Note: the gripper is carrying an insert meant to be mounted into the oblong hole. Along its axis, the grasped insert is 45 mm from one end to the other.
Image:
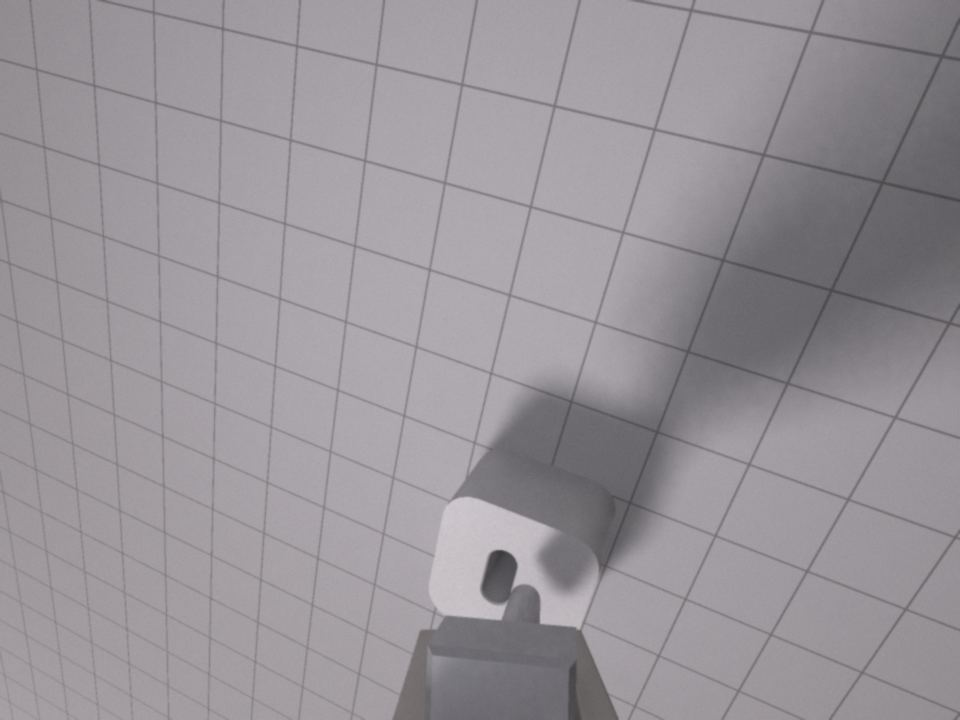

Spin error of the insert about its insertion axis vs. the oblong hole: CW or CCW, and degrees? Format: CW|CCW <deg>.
CCW 16
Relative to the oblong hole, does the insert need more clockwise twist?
Yes.
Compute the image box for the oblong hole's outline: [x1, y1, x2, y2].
[481, 551, 516, 603]
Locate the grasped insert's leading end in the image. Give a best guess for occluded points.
(524, 619)
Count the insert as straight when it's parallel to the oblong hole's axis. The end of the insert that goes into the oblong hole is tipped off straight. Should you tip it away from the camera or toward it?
toward
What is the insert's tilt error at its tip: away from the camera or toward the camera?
The tip is off by 27° away from the camera.
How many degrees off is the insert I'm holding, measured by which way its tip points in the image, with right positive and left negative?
-2°
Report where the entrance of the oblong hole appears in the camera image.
(498, 578)
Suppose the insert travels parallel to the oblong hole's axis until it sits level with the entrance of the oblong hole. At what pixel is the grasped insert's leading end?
(534, 595)
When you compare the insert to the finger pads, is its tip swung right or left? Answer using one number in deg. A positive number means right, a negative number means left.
9
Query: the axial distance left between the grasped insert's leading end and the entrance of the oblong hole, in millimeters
7
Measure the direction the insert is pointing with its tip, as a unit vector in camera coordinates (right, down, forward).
[0.16, 0.07, 0.98]
